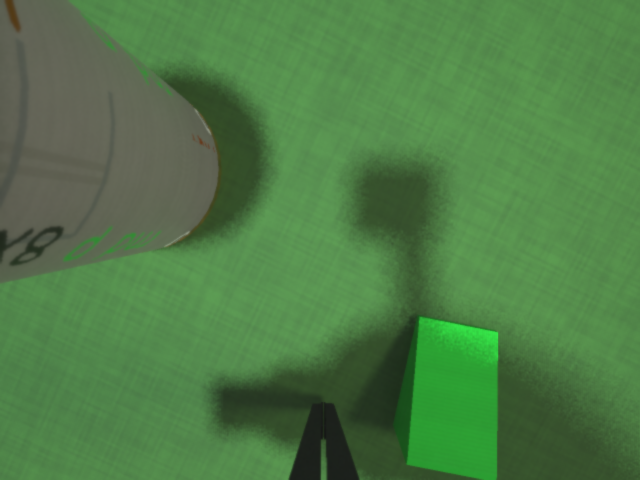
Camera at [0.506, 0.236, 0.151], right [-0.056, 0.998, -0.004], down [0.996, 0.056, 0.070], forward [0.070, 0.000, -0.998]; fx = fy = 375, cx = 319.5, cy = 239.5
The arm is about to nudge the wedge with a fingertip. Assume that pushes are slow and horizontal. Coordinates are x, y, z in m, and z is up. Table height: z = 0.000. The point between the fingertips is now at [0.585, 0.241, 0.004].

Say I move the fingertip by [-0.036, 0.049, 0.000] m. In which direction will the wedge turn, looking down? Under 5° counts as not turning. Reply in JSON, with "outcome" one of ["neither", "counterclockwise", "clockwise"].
{"outcome": "clockwise"}
